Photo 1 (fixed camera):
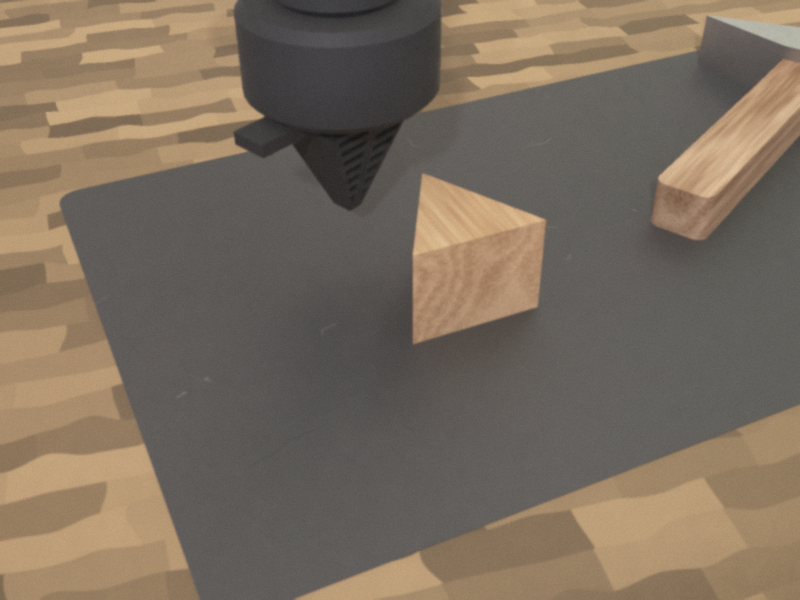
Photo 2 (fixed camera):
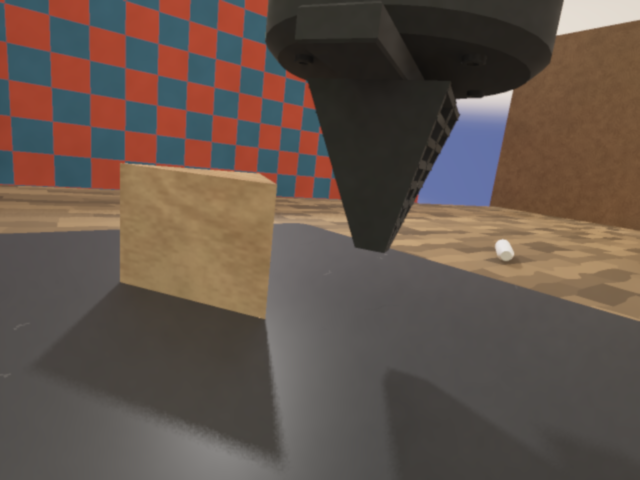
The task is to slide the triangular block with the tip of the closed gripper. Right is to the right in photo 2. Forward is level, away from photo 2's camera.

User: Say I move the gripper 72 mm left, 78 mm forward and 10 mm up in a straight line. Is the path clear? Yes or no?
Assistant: No
